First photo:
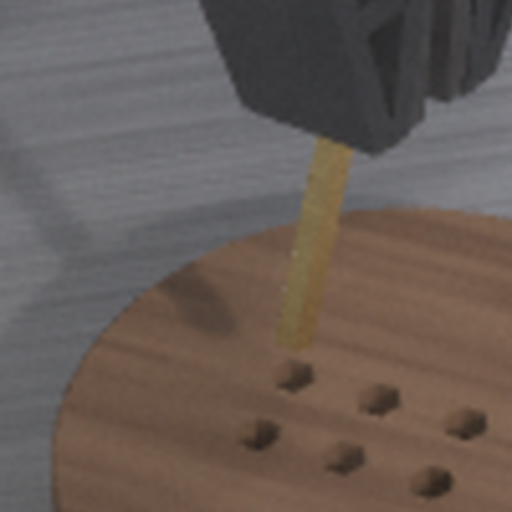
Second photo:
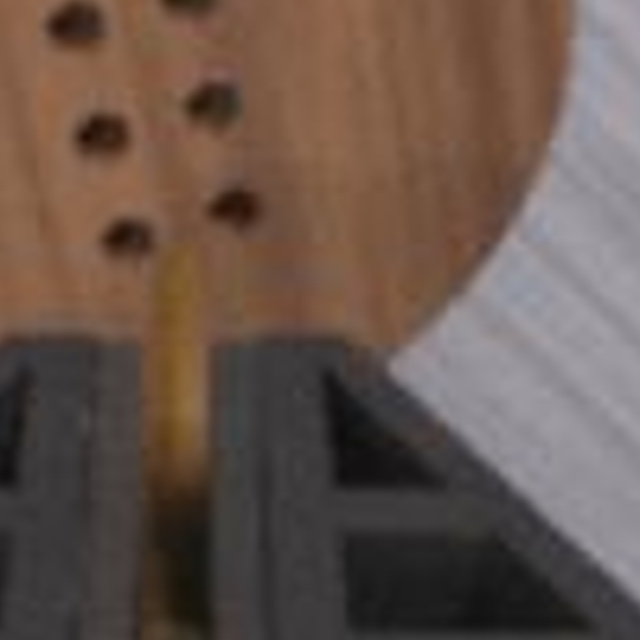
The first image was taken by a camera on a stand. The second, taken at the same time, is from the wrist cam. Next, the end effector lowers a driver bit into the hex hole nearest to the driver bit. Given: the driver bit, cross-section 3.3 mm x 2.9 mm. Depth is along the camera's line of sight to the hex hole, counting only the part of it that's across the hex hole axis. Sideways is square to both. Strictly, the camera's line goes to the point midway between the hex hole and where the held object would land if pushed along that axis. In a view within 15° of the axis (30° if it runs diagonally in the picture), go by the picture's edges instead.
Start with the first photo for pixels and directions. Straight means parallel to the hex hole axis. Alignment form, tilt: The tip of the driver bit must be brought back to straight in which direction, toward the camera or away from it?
The tip must be brought back 8° away from the camera.
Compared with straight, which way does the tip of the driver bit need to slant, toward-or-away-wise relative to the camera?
Away from the camera
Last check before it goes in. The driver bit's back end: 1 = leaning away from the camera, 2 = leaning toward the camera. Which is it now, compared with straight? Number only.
1
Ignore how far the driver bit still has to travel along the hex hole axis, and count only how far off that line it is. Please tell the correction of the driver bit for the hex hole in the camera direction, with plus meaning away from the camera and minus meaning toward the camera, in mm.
+2.3 mm
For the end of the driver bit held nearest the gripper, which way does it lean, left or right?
right
